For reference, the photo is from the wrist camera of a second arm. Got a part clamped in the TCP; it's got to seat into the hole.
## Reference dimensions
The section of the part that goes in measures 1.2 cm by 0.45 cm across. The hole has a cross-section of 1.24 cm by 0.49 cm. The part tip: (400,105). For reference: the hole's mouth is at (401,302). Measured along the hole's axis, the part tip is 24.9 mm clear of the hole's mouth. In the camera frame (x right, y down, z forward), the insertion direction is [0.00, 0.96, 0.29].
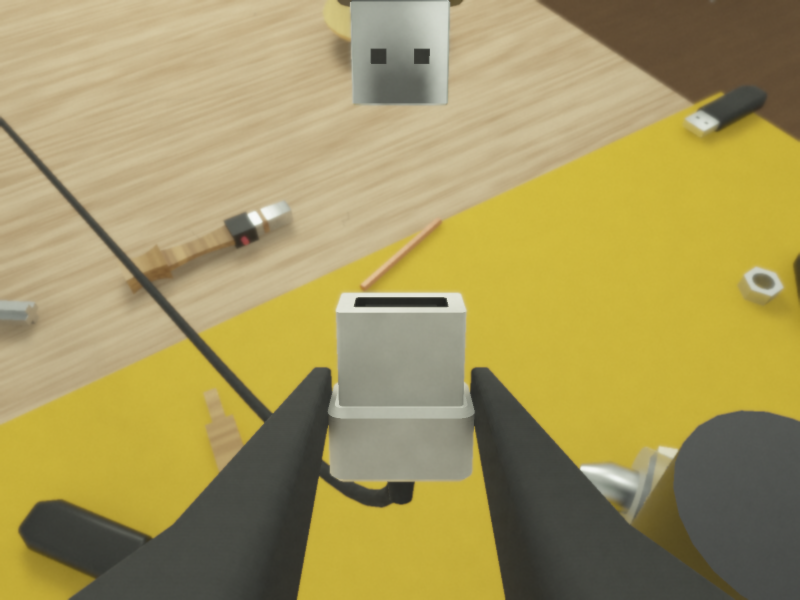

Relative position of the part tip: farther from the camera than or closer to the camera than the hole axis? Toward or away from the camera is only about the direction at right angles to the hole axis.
Farther
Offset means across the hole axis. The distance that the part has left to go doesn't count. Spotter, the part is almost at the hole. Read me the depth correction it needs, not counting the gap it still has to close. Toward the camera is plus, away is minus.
+4.5 mm
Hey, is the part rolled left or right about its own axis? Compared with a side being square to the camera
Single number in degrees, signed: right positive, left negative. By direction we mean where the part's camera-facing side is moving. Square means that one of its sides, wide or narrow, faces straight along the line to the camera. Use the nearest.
-0.1
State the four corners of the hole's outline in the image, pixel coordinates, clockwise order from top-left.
(355,297), (446,297), (449,307), (353,307)
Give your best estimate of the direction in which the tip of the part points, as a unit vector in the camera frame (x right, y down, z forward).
[0.00, 0.96, 0.29]
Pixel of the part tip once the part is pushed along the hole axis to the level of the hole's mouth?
(400,292)
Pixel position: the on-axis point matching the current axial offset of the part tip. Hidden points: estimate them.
(401,105)
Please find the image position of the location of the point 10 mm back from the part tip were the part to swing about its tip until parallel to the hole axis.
(400,20)
